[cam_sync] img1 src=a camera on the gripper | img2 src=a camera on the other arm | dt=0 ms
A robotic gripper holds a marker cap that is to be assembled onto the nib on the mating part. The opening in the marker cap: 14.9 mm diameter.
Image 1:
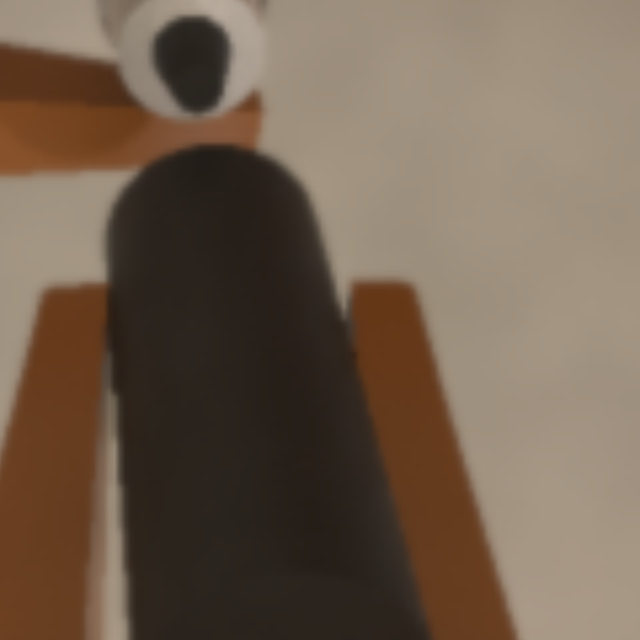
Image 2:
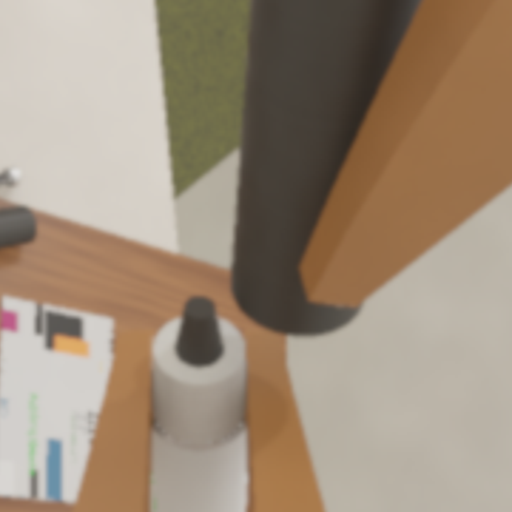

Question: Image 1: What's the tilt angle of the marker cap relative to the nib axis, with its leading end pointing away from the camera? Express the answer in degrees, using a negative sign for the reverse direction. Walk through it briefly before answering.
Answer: Leading end at [211, 238]
30 mm back along its center line: [246, 448]
If it were straight, that would be at [246, 439]
The difference has a component of 9.4 px further from the camera
At about 12.58 px/mm, that's 9.4 / 12.58 = 0.7 mm
Its tail end leans asin(0.7 / 30) = 1° that way, so its leading end points nearer to the camera
So: -1
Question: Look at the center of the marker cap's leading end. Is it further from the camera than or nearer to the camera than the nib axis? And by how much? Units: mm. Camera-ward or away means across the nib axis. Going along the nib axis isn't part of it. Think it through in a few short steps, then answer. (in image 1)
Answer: Image 1: leading end at [211, 238], nib at [198, 90]
Image 2: leading end at [297, 287], nib at [199, 306]
Let g be the gap along the axis, d the offset away from image 1's camera, and s the offset to the right in image 1
s ≈ -1.1 mm
In image 1 it looks 12.0 mm out along the axis: 0.39 g + 0.92 d + 0.01 s = 12.0
In image 2 it looks 2.6 mm out along the axis: 0.68 g + 0.23 d + 0.7 s = 2.6
Solving: g = 0.6 mm, d = 12.8 mm
So: 12.8 mm further
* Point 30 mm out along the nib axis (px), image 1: [231, 266]
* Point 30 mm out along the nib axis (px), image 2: [201, 114]
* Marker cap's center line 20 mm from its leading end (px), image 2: [314, 166]
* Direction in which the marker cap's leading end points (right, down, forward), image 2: [-0.03, 0.70, 0.72]
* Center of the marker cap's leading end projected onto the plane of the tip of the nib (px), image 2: [297, 290]
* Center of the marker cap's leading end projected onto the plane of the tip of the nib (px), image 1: [211, 235]
